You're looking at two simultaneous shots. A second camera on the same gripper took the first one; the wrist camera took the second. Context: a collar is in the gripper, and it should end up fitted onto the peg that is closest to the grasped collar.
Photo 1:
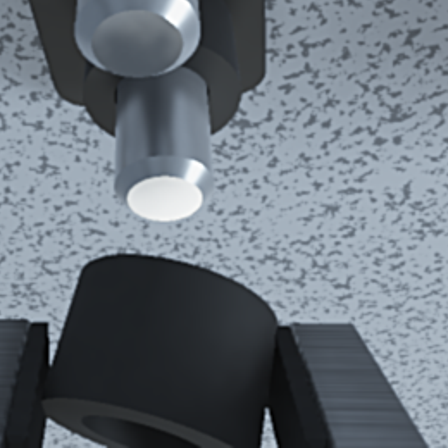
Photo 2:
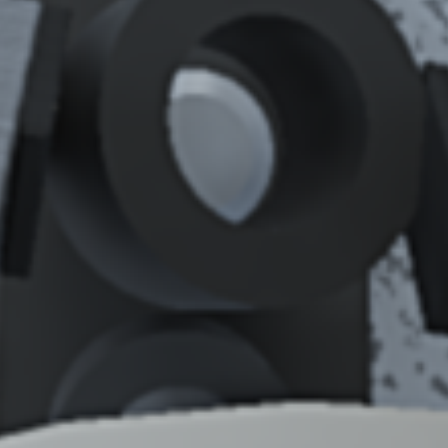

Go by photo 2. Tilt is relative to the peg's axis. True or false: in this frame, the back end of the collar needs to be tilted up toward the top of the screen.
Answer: False
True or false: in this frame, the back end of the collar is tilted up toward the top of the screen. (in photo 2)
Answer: True
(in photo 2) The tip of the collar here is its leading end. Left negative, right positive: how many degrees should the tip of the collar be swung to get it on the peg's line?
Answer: 15.2°
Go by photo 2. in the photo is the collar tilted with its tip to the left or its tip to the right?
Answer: left
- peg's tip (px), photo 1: (164, 199)
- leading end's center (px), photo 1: (176, 299)
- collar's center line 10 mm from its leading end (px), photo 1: (158, 382)
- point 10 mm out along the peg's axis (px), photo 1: (166, 264)
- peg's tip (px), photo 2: (194, 153)
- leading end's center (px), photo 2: (193, 142)
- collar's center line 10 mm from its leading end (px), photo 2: (239, 129)
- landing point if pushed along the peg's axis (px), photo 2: (181, 140)
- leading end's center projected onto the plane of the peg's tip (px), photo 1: (173, 203)
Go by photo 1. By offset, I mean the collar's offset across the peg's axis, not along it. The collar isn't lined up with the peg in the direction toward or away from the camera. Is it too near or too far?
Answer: Too far
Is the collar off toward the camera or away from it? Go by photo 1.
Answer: away
